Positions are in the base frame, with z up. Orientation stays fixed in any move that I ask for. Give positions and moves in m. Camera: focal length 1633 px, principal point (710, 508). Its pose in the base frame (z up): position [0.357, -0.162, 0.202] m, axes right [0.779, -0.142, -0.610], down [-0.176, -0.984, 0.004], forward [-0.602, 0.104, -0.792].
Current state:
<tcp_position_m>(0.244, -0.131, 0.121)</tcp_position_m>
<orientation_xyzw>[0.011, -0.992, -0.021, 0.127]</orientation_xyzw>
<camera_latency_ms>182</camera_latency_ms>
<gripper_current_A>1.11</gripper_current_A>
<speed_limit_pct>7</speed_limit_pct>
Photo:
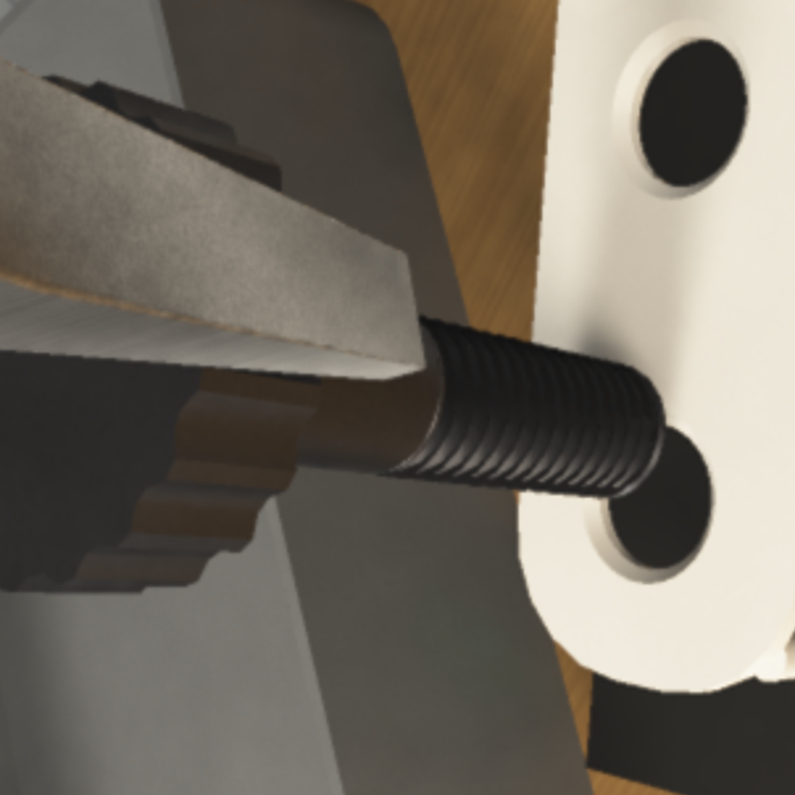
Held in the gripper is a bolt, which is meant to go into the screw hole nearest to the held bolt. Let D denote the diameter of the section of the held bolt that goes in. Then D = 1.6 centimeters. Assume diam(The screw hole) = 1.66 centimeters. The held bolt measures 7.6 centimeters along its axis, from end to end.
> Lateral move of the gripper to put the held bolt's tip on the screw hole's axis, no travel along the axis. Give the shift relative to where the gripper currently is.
(0.003, -0.008, 0.000)
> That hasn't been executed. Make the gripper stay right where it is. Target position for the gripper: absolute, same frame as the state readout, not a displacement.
(0.244, -0.131, 0.121)
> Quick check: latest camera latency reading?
182 ms
